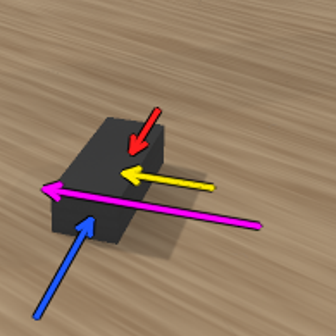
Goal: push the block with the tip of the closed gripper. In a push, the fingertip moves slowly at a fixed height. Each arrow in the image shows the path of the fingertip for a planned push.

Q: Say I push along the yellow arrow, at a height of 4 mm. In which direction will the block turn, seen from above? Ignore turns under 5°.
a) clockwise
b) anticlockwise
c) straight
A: b
